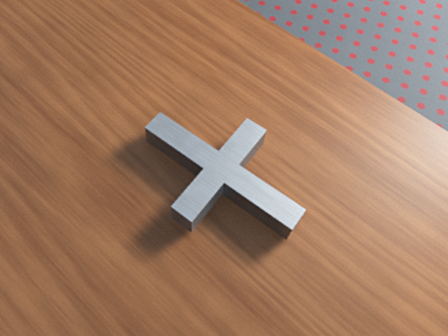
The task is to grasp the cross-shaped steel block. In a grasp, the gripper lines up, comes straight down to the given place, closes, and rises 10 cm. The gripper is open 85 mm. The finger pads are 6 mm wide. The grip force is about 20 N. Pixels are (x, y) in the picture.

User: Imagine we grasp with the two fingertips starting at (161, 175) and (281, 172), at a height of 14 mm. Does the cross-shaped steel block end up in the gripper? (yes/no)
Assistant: yes
